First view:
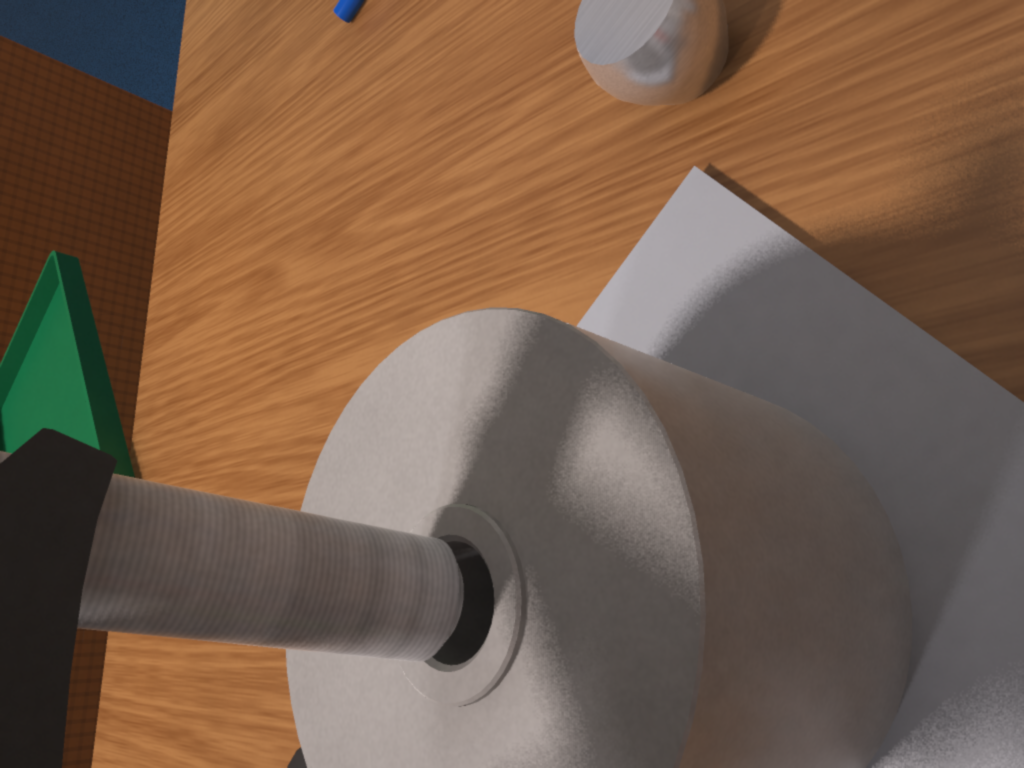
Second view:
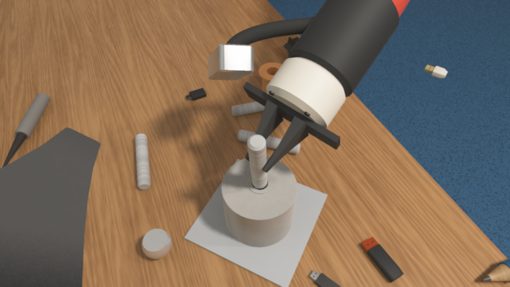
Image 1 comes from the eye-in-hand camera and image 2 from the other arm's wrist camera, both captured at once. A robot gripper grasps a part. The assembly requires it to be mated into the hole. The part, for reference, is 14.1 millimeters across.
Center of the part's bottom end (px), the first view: (439, 600)
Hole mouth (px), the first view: (447, 601)
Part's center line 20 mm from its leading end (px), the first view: (278, 576)
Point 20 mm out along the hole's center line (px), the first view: (301, 600)
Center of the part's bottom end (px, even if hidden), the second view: (259, 182)
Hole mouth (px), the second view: (259, 182)
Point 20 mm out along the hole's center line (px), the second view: (260, 170)
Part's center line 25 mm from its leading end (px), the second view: (258, 171)
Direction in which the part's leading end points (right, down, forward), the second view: [0.04, 0.49, 0.87]
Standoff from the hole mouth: 1.2 mm
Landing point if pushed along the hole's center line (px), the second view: (259, 183)
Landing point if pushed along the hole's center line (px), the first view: (446, 600)
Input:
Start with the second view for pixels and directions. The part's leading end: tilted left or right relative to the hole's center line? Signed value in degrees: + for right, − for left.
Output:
2
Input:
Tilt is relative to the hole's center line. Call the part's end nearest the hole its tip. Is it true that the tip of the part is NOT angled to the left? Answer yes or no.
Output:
yes
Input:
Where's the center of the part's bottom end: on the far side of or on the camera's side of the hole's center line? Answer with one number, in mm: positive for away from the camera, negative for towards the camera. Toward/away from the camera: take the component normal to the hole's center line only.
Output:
-0.1
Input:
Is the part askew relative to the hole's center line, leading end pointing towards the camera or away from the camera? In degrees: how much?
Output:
11° away
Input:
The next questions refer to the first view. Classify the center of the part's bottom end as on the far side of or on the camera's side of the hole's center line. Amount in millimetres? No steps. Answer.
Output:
0.1 mm to the far side
